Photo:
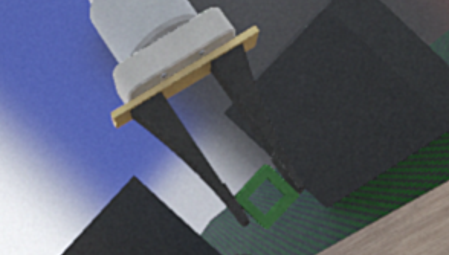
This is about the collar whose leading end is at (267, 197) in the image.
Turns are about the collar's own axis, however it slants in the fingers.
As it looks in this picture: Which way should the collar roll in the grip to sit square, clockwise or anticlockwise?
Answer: clockwise
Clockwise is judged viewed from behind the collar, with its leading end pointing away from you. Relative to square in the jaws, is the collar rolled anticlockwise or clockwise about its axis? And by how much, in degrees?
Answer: clockwise, 18°
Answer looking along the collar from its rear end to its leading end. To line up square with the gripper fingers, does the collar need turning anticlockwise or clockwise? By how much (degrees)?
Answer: anticlockwise, 18°
